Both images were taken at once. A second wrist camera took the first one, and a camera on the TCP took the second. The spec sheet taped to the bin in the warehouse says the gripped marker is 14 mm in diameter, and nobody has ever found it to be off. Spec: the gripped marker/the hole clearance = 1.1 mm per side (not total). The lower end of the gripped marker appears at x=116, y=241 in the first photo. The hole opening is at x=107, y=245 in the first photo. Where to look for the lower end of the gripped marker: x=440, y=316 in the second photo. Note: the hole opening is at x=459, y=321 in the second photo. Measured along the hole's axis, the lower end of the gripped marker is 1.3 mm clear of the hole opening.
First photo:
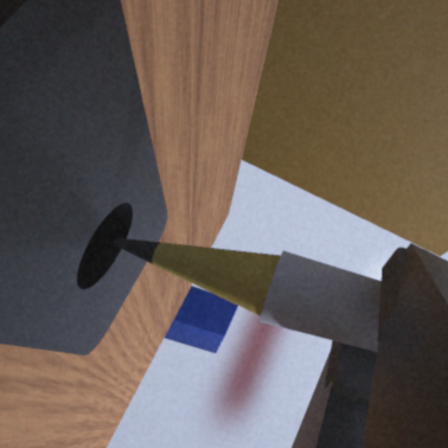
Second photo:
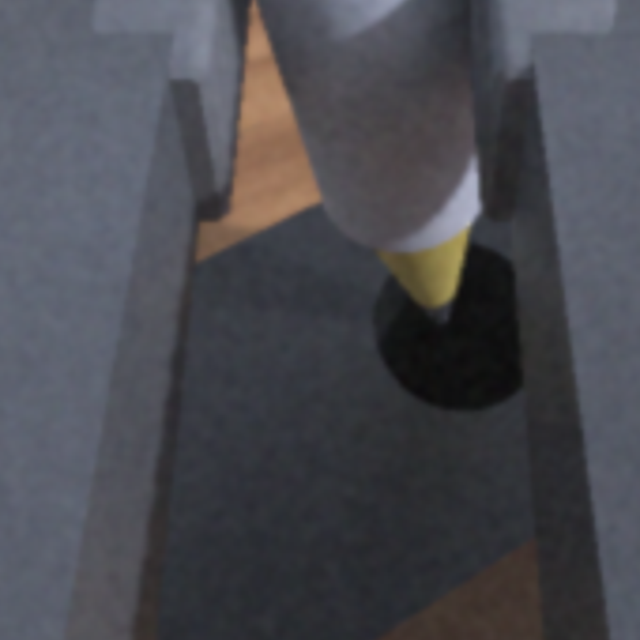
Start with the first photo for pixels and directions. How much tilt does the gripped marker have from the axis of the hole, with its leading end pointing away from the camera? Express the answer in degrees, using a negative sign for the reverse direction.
6
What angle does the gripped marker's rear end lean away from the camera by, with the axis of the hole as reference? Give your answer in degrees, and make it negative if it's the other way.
-6
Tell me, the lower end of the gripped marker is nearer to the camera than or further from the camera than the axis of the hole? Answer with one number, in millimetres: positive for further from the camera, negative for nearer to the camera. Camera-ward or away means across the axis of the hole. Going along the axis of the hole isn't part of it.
-1.4
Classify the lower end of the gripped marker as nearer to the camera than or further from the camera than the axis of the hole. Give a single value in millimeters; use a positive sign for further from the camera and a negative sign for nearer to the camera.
-1.4
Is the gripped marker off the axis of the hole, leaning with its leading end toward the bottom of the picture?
Yes
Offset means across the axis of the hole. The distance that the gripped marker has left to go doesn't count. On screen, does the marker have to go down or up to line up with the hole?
Down
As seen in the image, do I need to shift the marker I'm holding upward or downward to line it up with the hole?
downward
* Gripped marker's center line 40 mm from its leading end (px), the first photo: x=342, y=305
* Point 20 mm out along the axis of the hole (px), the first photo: x=225, y=288
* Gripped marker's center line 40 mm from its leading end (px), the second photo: x=380, y=65
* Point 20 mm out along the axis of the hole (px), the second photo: x=470, y=213
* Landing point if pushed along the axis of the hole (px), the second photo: x=439, y=322
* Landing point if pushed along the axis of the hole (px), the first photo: x=107, y=238
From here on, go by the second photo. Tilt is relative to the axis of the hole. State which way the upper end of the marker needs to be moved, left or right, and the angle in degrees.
Right, 8 degrees
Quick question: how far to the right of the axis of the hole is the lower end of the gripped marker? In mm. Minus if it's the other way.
-1.8
